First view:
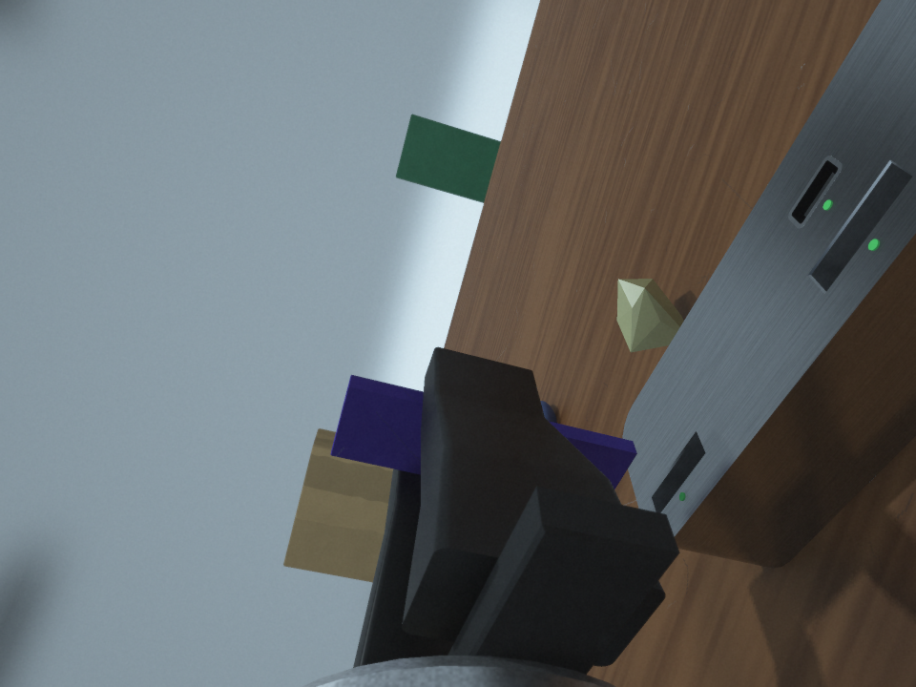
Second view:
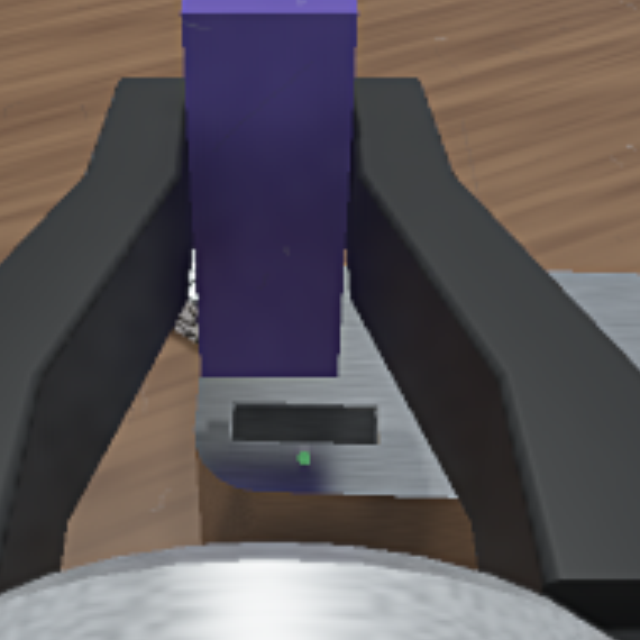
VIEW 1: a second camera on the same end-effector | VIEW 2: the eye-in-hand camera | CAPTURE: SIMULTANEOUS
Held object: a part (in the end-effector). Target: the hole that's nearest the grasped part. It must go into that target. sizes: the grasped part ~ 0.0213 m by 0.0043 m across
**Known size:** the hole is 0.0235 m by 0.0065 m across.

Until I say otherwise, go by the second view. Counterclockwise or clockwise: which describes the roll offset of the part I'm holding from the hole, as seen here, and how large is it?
Counterclockwise, 2°.

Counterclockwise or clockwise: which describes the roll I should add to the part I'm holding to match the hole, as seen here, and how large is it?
Clockwise, 2°.

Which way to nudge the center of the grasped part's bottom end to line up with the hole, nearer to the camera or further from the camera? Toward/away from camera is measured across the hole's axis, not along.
Nearer

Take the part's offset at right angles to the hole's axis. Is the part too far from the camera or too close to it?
Too far from the camera, by 0.9 mm.

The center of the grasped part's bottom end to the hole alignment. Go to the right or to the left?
Right

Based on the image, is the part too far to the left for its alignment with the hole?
Yes
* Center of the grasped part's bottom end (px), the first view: (616, 478)
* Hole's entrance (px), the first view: (675, 476)
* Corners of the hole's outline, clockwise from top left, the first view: (695, 433), (704, 452), (656, 517), (650, 496)
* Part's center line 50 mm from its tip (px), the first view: (419, 433)
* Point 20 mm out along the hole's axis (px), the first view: (599, 458)
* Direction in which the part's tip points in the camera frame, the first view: [0.96, 0.24, 0.16]
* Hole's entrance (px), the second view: (304, 423)
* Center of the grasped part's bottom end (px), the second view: (269, 366)
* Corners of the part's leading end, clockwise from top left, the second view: (202, 355), (336, 355), (338, 378), (200, 378)
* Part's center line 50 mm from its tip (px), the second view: (269, 121)
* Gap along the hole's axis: 12.7 mm
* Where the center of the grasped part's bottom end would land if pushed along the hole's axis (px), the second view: (269, 417)
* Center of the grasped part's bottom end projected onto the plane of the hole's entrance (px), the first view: (663, 488)

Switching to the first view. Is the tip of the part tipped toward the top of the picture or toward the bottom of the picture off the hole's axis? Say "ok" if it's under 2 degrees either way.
ok
